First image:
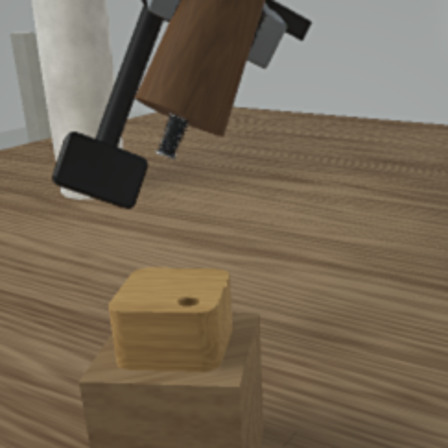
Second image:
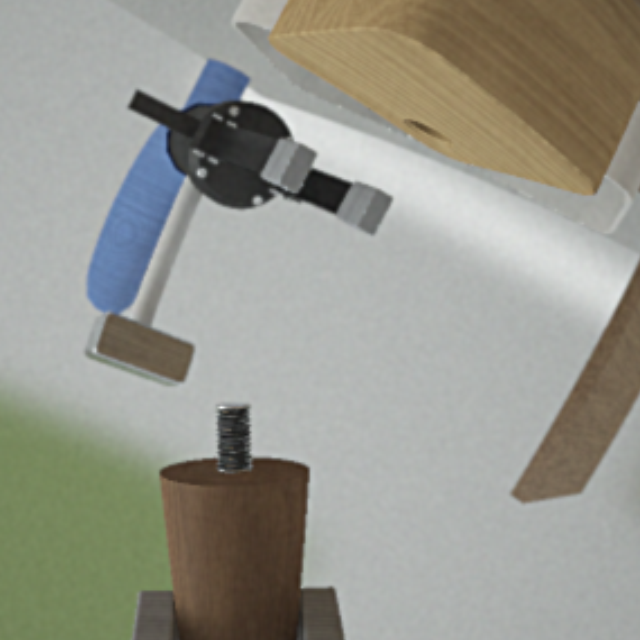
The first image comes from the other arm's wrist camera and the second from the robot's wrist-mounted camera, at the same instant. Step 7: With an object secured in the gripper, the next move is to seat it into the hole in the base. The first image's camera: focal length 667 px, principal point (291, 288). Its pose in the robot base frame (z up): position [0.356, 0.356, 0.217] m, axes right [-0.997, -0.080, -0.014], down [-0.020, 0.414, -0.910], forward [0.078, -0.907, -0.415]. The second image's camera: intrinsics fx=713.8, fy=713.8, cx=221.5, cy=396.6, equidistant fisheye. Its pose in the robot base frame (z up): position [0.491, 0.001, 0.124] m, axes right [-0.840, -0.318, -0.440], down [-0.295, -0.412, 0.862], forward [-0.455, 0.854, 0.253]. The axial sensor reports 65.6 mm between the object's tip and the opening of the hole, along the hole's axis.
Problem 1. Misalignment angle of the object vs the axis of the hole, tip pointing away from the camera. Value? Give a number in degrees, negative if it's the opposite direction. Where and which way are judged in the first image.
-15

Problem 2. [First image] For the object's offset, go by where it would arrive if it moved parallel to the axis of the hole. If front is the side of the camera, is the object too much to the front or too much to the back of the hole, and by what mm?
Too much to the front, 21 mm.

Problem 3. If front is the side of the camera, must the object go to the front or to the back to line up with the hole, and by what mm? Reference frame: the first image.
To the back, 21 mm.
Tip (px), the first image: (165, 156)
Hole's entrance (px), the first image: (189, 300)
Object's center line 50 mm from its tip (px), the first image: (217, 18)
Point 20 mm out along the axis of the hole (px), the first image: (185, 256)
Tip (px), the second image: (233, 404)
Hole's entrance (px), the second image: (429, 133)
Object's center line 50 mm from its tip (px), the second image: (237, 622)
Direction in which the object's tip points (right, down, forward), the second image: [-0.02, -1.00, -0.10]
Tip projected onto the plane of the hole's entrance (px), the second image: (375, 126)
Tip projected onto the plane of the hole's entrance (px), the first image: (180, 324)
